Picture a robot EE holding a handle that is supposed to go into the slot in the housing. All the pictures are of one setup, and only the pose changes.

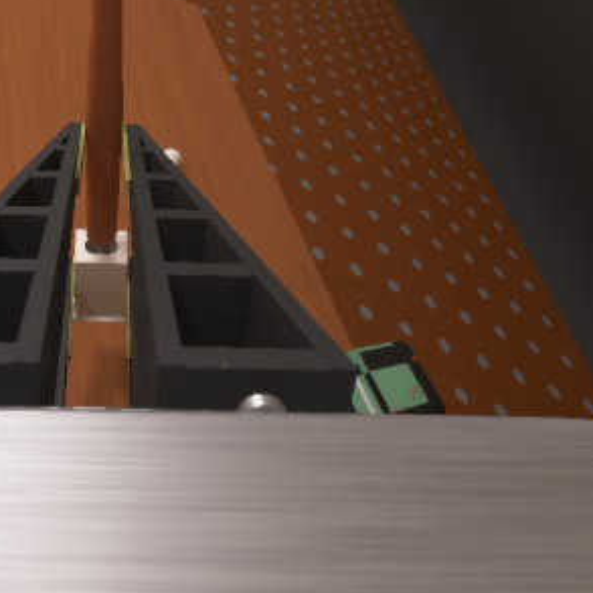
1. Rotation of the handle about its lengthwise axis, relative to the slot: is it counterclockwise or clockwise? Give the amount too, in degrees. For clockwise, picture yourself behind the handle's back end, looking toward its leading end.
0°

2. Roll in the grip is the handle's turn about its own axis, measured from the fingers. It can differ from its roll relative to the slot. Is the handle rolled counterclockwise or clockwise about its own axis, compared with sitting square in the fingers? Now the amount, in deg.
0°

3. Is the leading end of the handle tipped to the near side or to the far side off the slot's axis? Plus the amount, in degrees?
0°

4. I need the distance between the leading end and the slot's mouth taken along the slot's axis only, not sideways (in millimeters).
2.1

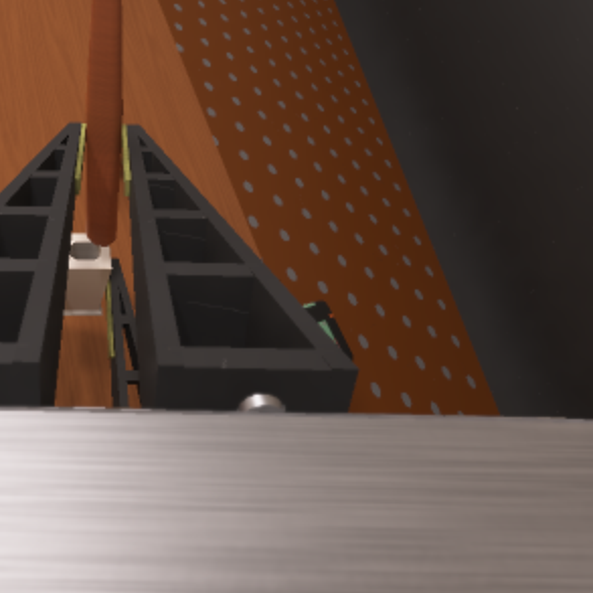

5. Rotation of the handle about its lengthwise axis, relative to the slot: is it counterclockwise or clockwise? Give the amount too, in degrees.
17° clockwise

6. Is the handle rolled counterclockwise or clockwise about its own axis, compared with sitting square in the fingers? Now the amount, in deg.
11° clockwise

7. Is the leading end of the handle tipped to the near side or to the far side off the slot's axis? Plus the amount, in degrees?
5° to the near side

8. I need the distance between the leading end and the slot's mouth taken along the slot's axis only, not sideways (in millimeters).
8.6

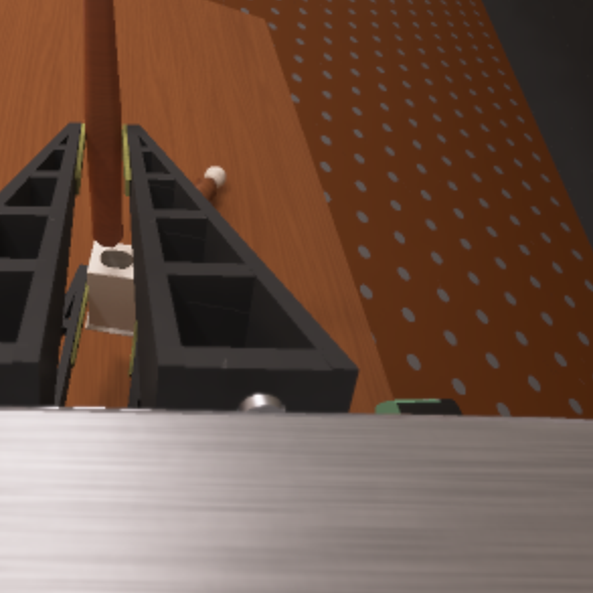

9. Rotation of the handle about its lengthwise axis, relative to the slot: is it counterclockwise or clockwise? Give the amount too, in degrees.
3° counterclockwise

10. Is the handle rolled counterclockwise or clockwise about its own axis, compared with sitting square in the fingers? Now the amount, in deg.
6° clockwise

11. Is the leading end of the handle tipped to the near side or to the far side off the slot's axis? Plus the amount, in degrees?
0°

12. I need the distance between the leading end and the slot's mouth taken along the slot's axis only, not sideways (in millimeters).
8.0

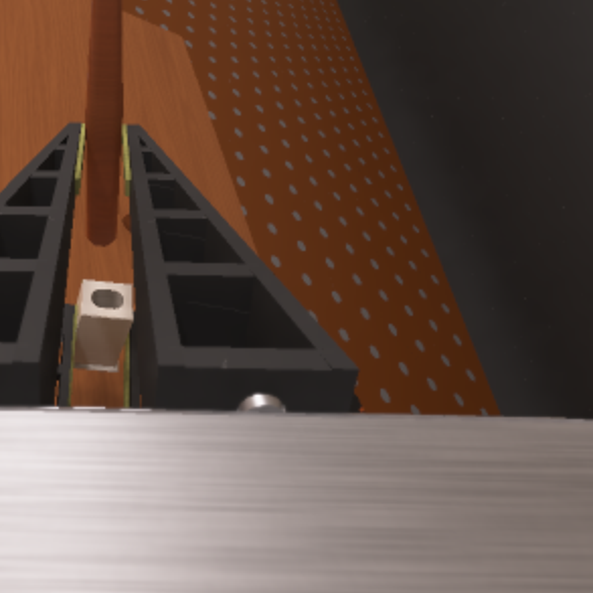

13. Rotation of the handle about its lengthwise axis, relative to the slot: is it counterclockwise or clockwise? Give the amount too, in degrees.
0°

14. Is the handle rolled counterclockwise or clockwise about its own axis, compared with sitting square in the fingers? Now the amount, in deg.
0°

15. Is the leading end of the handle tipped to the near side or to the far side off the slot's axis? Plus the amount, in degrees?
2° to the far side

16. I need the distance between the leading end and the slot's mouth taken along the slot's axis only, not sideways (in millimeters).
18.3

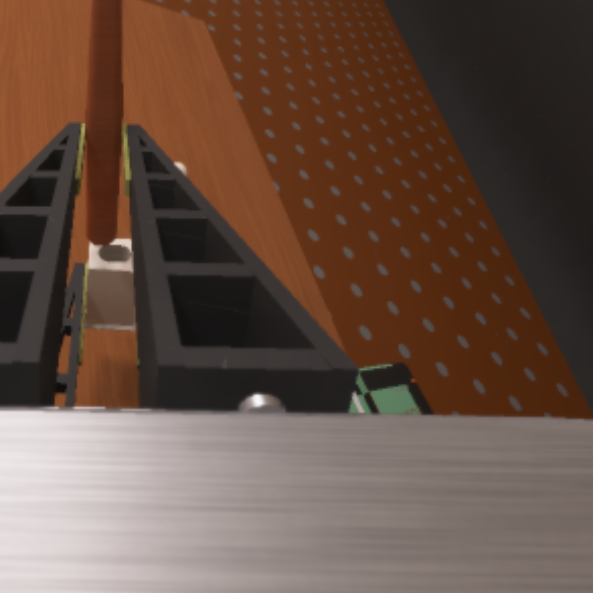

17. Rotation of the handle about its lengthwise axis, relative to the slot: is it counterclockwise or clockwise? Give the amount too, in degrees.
1° counterclockwise

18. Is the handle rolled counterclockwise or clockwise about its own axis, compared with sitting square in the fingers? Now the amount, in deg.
0°

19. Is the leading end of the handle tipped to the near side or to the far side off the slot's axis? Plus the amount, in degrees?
1° to the far side

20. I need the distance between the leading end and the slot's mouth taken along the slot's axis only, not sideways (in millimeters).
6.7

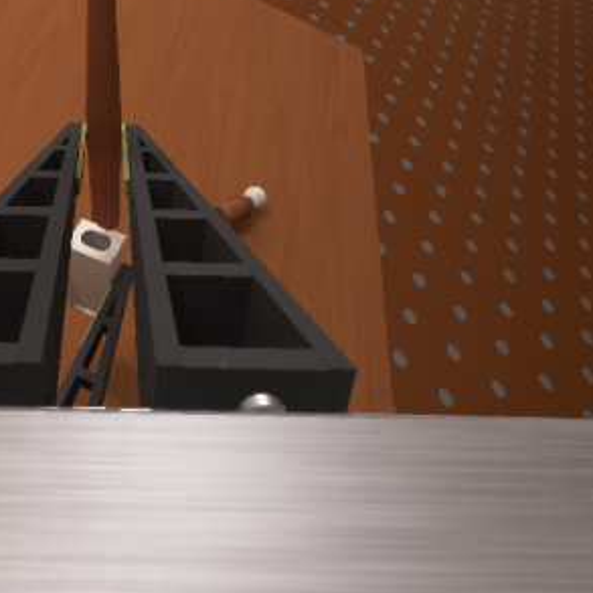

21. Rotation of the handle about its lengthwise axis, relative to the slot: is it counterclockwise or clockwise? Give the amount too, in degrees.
0°

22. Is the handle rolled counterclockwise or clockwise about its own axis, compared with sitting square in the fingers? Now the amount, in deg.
25° clockwise

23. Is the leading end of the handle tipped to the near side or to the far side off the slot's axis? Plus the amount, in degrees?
9° to the far side

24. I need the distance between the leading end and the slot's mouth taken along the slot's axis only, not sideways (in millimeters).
5.9

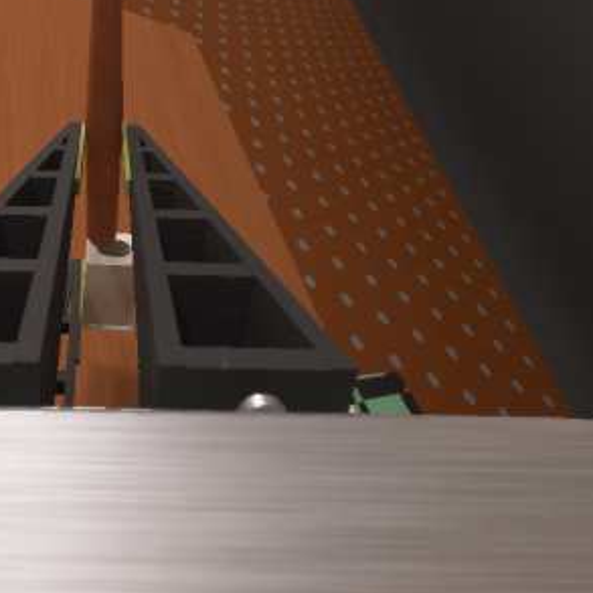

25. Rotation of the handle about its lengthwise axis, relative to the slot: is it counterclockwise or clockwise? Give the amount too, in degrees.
0°

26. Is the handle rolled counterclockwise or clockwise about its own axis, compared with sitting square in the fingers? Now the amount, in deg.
0°

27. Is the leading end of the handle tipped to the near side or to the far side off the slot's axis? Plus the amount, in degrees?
4° to the far side

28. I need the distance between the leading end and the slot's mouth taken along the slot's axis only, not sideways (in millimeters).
0.4

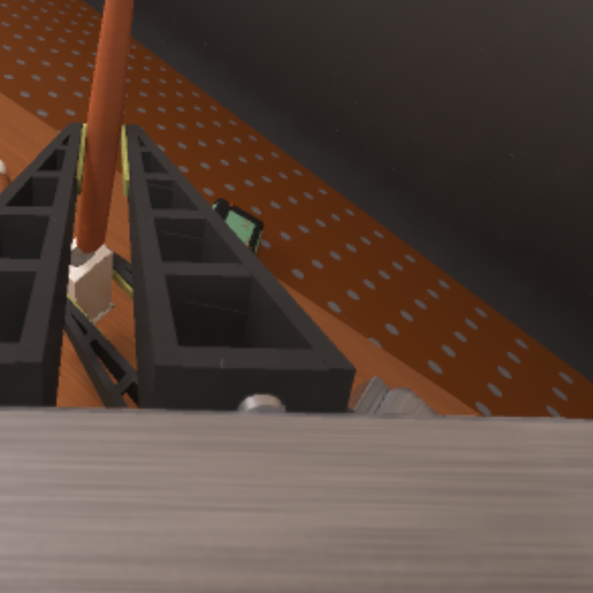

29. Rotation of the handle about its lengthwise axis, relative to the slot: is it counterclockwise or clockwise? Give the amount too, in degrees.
14° clockwise

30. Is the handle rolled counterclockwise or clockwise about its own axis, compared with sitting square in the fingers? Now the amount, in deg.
31° counterclockwise

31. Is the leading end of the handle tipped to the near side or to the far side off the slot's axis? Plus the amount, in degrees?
4° to the near side

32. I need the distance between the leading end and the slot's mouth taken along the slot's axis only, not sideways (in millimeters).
9.1
